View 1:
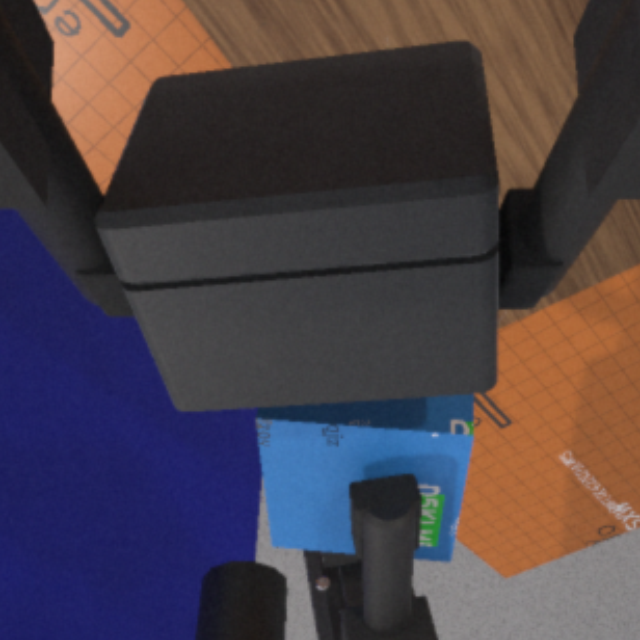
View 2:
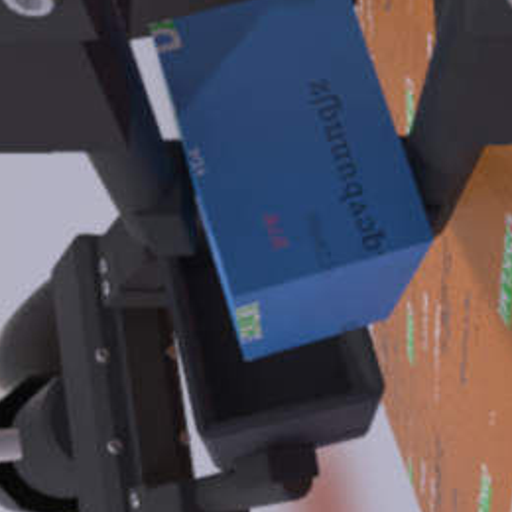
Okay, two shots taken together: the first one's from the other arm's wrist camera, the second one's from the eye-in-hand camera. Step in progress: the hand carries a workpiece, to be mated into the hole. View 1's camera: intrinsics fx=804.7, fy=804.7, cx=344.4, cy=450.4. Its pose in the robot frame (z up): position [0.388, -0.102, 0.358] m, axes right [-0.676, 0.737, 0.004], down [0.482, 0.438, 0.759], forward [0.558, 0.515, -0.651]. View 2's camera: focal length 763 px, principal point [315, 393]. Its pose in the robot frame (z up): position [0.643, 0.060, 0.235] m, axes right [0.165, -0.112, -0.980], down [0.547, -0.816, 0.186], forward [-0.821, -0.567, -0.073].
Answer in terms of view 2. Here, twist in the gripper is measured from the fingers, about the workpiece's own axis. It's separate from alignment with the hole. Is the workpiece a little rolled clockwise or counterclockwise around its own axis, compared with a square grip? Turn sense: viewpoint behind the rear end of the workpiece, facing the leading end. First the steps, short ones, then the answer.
Across its leading end, its midline runs from [215, 260] to [355, 221]
Square in the fingers, that would run from [212, 241] to [359, 240]
So it's rolled about 16° counterclockwise
So: counterclockwise

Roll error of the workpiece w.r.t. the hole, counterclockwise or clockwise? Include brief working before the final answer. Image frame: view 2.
Across its leading end, its midline runs from [215, 260] to [355, 221]
Matched to the hole, that would run from [214, 256] to [357, 225]
So it's rolled about 3° counterclockwise
So: counterclockwise

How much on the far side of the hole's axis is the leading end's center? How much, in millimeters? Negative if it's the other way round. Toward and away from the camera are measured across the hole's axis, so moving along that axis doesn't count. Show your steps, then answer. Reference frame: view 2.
View 2: leading end at [286, 240], hole at [265, 303]
View 1: leading end at [370, 373], hole at [336, 318]
Let g be the gap along the axis, d the offset away from view 2's camera, and s the offset to the right in view 2
s ≈ 5.8 mm
In view 2 it looks 13.8 mm out along the axis: 0.39 g + 0.92 d - 0.03 s = 13.8
In view 1 it looks 14.0 mm out along the axis: 0.77 g - 0.01 d - 0.64 s = 14.0
Solving: g = 23.1 mm, d = 5.4 mm
So: 5.4

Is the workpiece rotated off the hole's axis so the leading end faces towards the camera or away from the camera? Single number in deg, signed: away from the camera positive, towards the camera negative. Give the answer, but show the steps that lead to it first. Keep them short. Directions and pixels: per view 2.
Leading end at [286, 240]
50 mm back along its center line: [289, 134]
If it were straight, that would be at [283, 97]
The difference has a component of 35.4 px towards the camera
At about 5.21 px/mm, that's 35.4 / 5.21 = 6.8 mm
Its rear end leans asin(6.8 / 50) = 8° that way, so its leading end points away from the camera
So: 8

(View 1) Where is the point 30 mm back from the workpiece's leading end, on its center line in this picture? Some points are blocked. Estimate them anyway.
[367, 456]

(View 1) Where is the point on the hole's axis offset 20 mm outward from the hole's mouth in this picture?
[349, 386]

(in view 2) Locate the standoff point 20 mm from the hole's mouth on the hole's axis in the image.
[262, 269]

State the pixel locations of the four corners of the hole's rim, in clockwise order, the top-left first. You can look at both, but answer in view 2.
[167, 227], [314, 196], [368, 384], [211, 422]

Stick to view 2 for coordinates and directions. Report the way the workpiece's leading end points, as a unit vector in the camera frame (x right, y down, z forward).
[-0.05, 0.15, 0.99]

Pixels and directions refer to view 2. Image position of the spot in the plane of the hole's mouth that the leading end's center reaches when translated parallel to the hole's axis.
[287, 283]

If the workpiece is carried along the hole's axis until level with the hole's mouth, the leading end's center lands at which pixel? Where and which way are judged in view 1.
[357, 295]
